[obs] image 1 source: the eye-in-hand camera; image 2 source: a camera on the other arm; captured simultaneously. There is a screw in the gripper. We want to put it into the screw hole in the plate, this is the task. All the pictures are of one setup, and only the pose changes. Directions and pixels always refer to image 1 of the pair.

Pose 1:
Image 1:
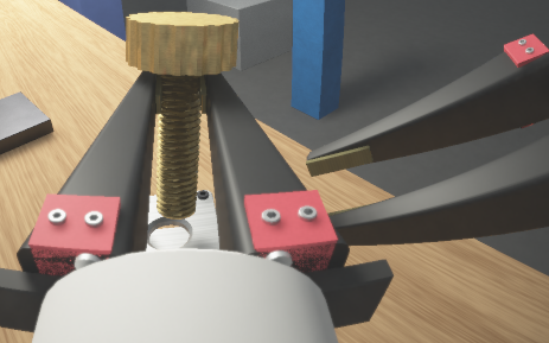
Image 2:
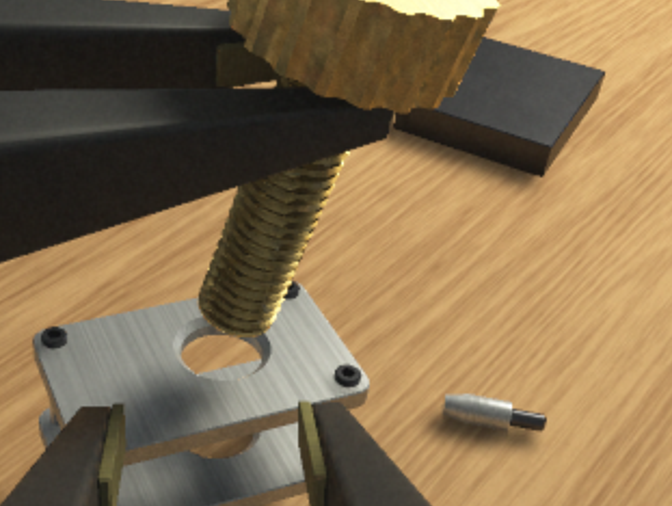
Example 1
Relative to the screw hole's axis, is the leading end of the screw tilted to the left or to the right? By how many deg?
left, 8 deg

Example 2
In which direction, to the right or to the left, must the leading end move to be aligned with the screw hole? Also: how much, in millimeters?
left, 5.7 mm

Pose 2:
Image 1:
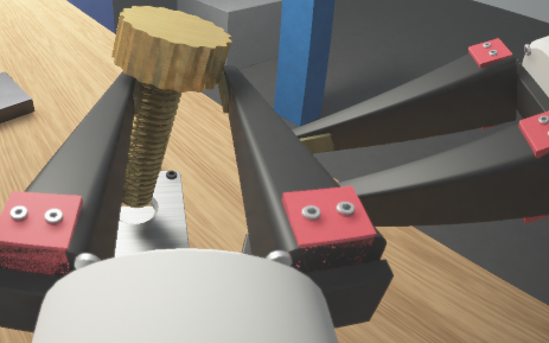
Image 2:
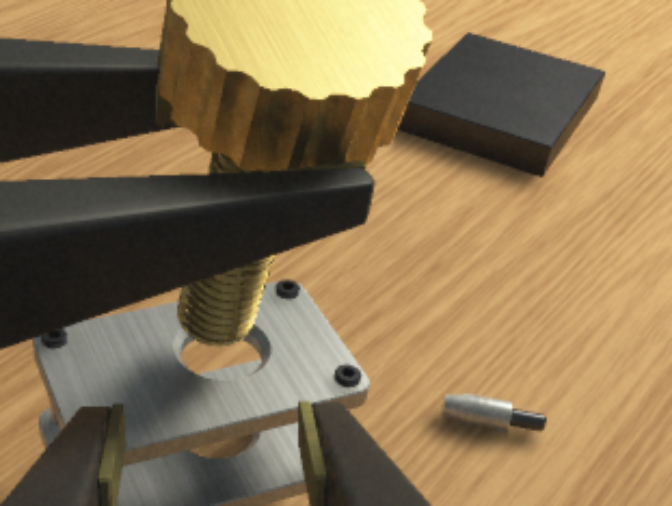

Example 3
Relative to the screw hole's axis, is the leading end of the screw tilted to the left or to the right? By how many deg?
left, 15 deg

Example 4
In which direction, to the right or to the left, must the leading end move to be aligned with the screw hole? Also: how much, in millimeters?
right, 0.3 mm
